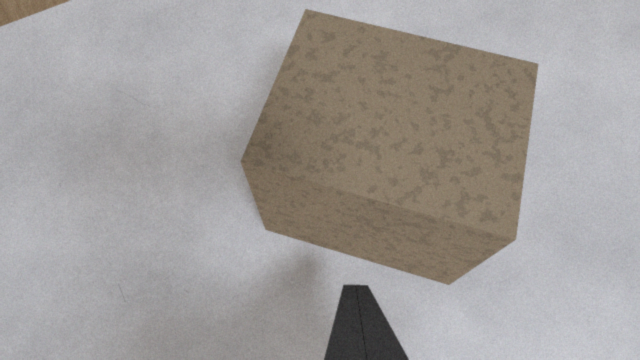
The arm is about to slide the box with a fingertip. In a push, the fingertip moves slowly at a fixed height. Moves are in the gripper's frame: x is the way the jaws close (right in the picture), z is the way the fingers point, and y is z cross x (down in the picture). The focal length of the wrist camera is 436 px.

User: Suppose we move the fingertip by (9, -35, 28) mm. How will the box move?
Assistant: It slides along with almost no turn.
